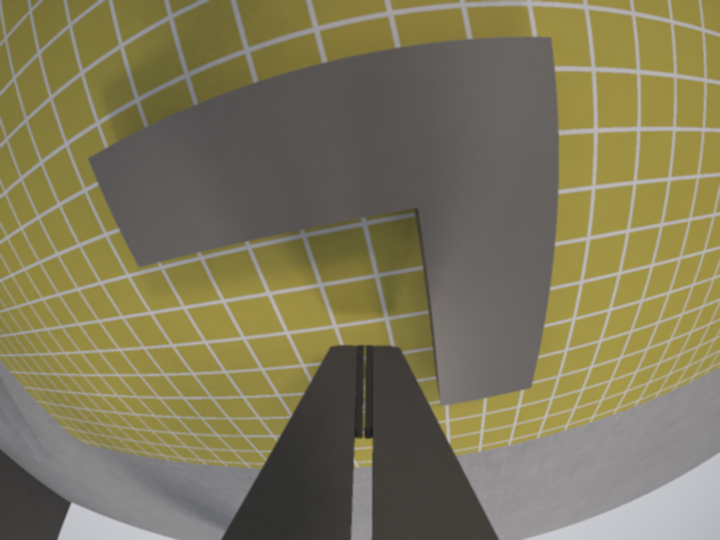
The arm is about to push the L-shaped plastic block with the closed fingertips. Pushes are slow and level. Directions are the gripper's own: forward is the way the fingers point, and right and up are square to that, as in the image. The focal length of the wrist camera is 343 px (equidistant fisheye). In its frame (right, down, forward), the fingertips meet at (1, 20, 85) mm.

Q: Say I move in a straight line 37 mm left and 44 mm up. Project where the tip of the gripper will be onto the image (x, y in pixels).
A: (183, 185)

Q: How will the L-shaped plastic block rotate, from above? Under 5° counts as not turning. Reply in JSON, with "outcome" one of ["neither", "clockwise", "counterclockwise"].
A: {"outcome": "clockwise"}
